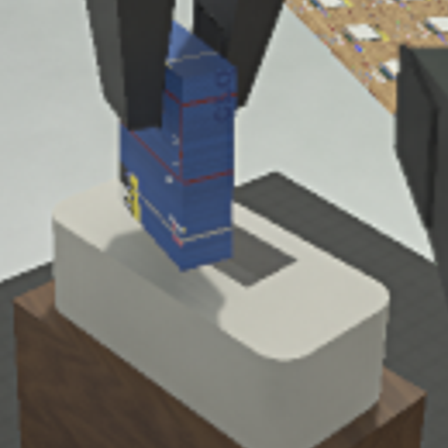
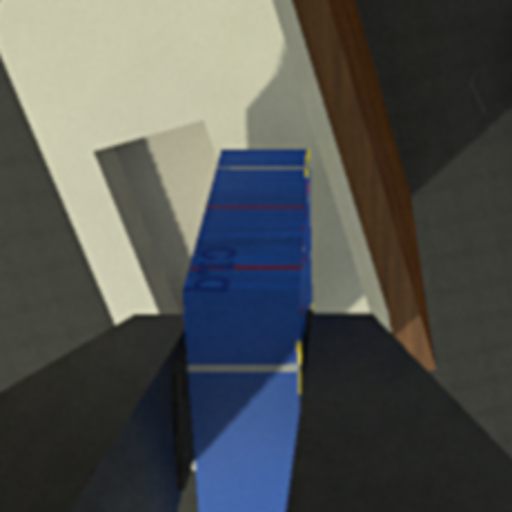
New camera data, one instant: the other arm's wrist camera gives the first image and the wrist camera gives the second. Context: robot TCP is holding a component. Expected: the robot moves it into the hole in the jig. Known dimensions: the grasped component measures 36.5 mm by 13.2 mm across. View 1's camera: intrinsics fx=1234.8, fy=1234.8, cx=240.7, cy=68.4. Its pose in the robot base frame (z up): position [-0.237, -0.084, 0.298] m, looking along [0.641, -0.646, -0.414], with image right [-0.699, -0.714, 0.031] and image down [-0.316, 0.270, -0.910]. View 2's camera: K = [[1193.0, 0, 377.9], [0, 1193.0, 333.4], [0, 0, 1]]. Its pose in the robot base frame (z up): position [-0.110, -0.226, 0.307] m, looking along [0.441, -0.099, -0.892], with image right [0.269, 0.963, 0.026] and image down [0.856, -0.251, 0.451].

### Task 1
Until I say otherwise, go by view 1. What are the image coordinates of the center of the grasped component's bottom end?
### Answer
(173, 228)

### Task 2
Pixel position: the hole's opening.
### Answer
(215, 239)

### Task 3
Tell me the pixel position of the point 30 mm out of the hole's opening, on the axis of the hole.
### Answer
(218, 135)

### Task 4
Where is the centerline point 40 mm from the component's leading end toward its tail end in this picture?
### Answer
(173, 81)

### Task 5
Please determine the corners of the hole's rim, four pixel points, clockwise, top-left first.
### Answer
(135, 220), (187, 196), (298, 260), (247, 288)

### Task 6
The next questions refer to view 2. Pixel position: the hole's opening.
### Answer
(193, 254)

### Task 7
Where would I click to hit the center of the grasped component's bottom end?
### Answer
(269, 261)

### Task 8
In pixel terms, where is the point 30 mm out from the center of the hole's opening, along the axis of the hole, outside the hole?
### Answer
(169, 337)

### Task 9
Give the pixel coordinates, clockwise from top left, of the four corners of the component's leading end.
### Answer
(221, 149), (309, 149), (313, 363), (232, 364)

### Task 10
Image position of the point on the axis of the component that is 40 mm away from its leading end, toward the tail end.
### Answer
(252, 390)

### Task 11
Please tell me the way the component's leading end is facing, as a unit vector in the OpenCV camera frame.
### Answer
[-0.03, -0.46, 0.89]

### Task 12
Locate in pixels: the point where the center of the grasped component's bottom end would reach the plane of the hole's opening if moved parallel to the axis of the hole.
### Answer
(272, 241)

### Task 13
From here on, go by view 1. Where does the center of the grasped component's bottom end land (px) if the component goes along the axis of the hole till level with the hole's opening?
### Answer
(173, 255)

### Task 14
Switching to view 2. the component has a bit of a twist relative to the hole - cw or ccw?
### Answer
cw

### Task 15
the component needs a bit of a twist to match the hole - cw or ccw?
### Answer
ccw

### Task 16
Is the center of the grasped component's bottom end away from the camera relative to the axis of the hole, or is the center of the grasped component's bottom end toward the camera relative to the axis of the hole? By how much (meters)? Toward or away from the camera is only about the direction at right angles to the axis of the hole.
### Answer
toward, 0.0052 m

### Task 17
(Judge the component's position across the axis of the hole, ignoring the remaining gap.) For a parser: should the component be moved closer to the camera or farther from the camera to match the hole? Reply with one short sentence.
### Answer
It should be moved farther from the camera.

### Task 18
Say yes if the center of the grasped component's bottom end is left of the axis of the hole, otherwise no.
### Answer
no

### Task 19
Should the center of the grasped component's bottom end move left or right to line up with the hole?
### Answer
left
